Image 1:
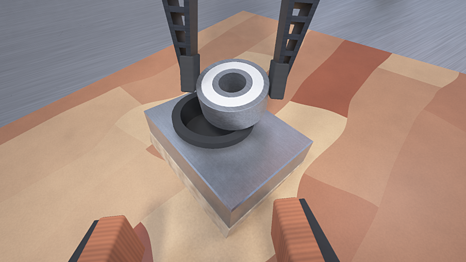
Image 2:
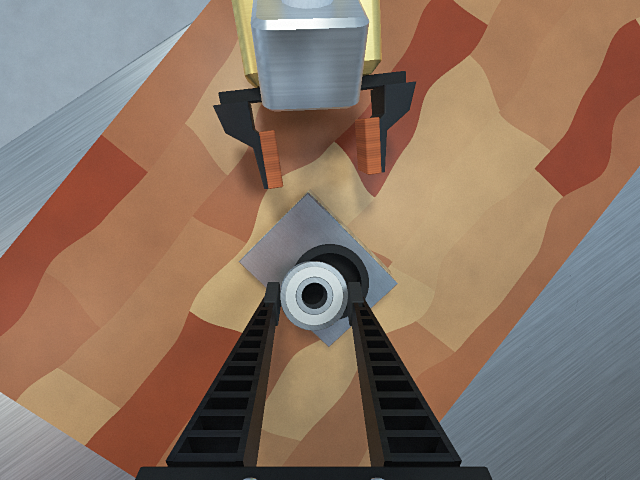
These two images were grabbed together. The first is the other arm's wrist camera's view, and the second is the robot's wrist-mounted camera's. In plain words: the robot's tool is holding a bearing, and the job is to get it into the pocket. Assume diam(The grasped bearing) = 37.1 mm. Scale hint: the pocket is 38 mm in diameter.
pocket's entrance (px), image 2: (330, 283)
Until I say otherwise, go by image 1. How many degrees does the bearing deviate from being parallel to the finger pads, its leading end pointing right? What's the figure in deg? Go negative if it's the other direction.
6
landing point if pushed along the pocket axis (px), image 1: (233, 109)
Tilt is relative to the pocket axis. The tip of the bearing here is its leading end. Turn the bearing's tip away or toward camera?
toward
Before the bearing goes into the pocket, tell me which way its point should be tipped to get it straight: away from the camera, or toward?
Toward
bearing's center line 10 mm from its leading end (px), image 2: (313, 294)
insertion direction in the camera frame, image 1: [-0.06, 0.70, 0.71]
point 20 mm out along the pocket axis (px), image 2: (331, 295)
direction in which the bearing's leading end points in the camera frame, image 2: [-0.10, 0.07, 0.99]
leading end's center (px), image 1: (233, 102)
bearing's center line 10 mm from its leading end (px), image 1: (232, 90)
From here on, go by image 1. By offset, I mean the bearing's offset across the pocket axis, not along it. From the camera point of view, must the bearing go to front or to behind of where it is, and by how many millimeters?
To front, 2.9 mm
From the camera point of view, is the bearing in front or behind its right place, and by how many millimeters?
Behind, 2.9 mm
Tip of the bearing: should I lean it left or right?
Left.
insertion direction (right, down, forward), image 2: [0.00, -0.15, 0.99]
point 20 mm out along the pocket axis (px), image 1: (213, 81)
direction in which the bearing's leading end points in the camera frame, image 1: [0.06, 0.53, 0.84]
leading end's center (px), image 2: (311, 292)
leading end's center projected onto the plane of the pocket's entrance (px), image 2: (311, 289)
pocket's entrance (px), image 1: (214, 112)
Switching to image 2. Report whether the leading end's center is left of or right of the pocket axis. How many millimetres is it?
11.2 mm left
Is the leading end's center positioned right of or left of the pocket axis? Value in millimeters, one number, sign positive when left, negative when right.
11.2
